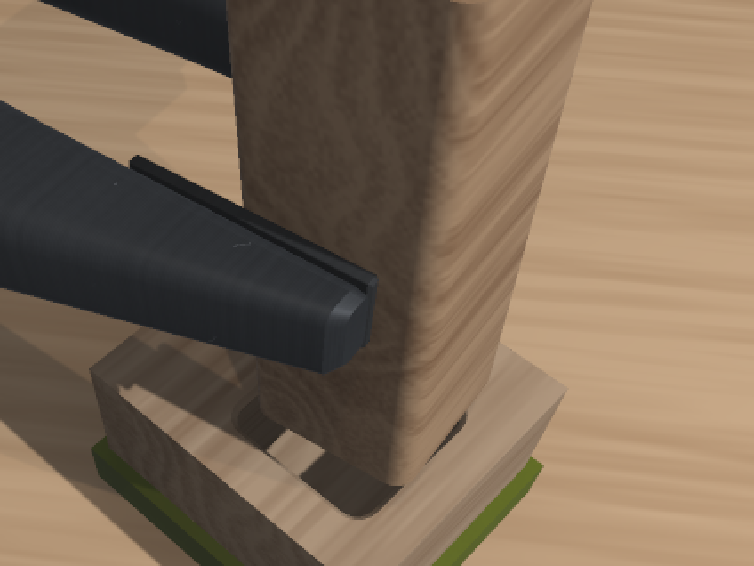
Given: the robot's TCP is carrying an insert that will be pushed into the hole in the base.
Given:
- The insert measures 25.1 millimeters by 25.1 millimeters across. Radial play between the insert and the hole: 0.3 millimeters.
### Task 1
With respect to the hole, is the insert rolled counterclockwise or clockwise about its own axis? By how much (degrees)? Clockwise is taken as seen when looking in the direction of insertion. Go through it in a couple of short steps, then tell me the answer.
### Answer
Across its tip, its midline runs from [302, 351] to [451, 429]
Matched to the hole, that would run from [308, 345] to [445, 436]
So it's rolled about 7° counterclockwise
So: 7° counterclockwise
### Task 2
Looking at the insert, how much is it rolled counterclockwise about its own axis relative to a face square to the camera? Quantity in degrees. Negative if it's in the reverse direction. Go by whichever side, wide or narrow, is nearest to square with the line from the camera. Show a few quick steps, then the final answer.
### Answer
Across its tip, its midline runs from [302, 351] to [451, 429]
Square to the camera, that would run from [286, 382] to [464, 395]
So it's rolled about 28° clockwise
So: -28
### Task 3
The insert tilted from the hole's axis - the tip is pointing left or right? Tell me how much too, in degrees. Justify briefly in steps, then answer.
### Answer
Tip at [374, 389]
50 mm back along its center line: [407, 50]
If it were straight, that would be at [446, 65]
The difference has a component of 41.3 px left
At about 10.91 px/mm, that's 41.3 / 10.91 = 3.8 mm
Its upper end leans asin(3.8 / 50) = 4° that way, so its tip points right
So: 4° right
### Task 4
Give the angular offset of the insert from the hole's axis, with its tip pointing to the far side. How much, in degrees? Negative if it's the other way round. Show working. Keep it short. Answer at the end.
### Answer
If it were straight, the insert would be seen about 37° from end-on
It's seen about 39° from end-on
Its upper end leans 39 - 37 = 2° to the far side, so its tip points to the near side
So: -2
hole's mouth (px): [349, 414]
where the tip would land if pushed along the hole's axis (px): [367, 419]
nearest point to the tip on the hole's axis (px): [354, 384]
